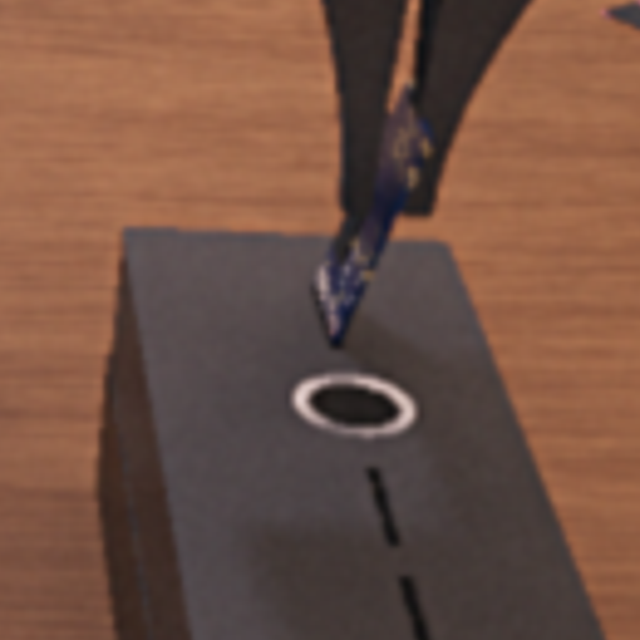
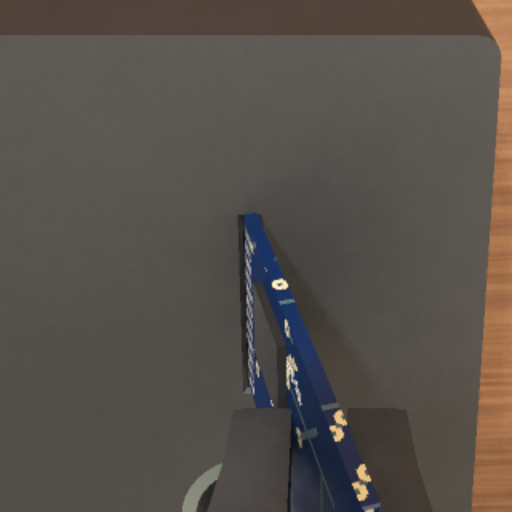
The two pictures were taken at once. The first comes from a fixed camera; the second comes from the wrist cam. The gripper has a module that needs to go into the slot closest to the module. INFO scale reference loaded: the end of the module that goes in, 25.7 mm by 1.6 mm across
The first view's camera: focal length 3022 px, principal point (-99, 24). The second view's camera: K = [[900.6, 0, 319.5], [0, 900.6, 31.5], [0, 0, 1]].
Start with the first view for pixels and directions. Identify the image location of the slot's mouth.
(328, 317)
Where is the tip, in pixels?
(327, 311)
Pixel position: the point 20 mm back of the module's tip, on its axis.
(366, 225)
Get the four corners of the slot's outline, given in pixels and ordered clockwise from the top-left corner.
(314, 286), (324, 287), (342, 349), (332, 348)
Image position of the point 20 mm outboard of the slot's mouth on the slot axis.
(339, 225)
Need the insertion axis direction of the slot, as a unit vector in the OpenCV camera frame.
[-0.06, 0.93, 0.37]
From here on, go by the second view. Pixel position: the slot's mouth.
(252, 307)
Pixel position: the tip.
(252, 299)
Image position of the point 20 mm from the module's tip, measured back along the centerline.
(290, 406)
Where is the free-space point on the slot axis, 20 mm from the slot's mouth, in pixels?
(239, 416)
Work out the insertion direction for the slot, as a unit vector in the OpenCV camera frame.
[0.00, -0.31, 0.95]
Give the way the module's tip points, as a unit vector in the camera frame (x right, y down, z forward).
[-0.28, -0.31, 0.91]
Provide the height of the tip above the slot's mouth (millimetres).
0 mm
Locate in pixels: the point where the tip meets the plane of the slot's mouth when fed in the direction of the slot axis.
(252, 297)
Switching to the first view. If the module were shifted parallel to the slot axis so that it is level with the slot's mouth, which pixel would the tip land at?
(327, 313)
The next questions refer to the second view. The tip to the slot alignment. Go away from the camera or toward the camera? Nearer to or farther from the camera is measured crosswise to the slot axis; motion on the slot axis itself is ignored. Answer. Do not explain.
away
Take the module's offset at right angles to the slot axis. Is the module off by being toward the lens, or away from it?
Toward the lens, 1 mm.
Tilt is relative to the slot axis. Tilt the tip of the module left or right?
Right
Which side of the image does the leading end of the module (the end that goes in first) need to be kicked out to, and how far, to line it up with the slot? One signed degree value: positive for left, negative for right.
-16°
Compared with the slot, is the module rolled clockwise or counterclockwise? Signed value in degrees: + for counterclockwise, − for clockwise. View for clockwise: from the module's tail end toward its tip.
0
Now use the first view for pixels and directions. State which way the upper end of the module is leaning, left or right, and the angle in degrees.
Right, 16 degrees
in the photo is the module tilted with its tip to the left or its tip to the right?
left
